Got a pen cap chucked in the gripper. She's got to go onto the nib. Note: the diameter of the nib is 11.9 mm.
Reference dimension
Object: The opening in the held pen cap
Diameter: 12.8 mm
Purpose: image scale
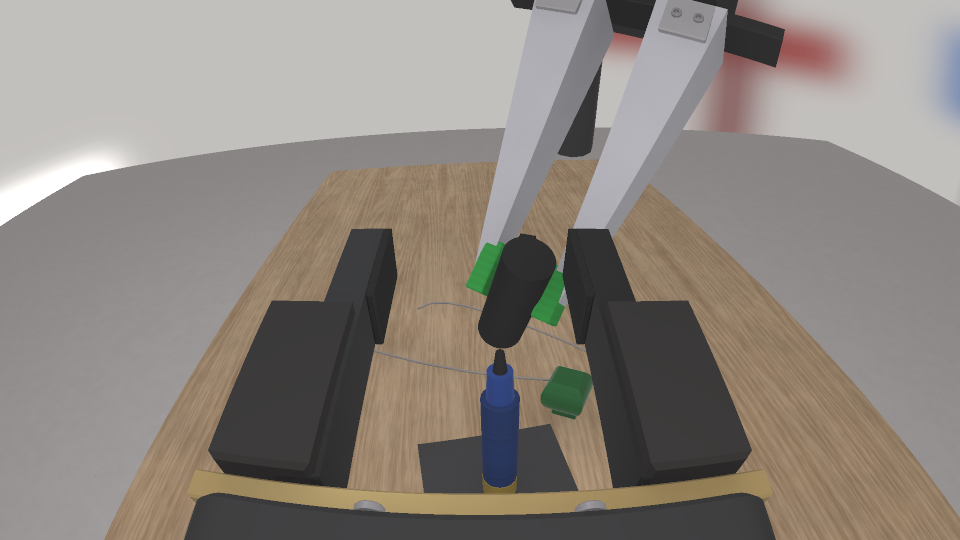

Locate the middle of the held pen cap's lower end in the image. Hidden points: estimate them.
[500, 328]
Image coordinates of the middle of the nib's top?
[499, 351]
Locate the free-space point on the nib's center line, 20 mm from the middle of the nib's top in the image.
[499, 308]
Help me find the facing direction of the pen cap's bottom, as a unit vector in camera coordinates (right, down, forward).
[-0.17, 0.59, 0.79]
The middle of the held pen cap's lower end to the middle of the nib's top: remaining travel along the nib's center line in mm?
13.0 mm
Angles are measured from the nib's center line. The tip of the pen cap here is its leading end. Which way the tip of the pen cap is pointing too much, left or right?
It points too much to the left.
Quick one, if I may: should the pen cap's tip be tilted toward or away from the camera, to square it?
Toward
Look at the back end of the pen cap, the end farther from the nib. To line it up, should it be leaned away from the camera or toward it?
Away
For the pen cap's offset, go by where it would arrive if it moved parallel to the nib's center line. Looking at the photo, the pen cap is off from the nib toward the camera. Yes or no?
Yes
